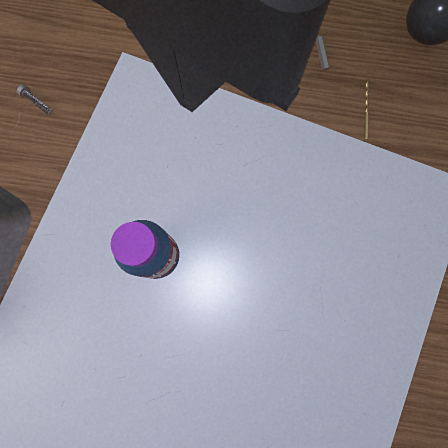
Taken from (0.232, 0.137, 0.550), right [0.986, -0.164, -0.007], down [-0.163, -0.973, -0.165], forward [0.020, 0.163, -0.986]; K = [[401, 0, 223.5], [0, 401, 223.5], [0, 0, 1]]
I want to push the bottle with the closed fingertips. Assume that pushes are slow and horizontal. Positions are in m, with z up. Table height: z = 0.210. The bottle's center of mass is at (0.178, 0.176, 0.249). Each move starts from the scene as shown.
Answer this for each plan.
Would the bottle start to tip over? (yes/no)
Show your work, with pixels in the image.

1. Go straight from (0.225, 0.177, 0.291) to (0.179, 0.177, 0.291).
Center of mass: (147, 250)
Path: (206, 231) to (136, 242)
The push is 0.081 m up, and the edge of the base is 0.020 m past the center of mass.
Tipping takes table friction over about 0.2, and most tables have more.
Answer: yes

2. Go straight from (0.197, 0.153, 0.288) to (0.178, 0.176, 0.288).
Center of mass: (147, 250)
Path: (170, 275) to (136, 245)
The push is 0.078 m up, and the edge of the base is 0.020 m past the center of mass.
Tipping takes table friction over about 0.3, and most tables have more.
Answer: yes
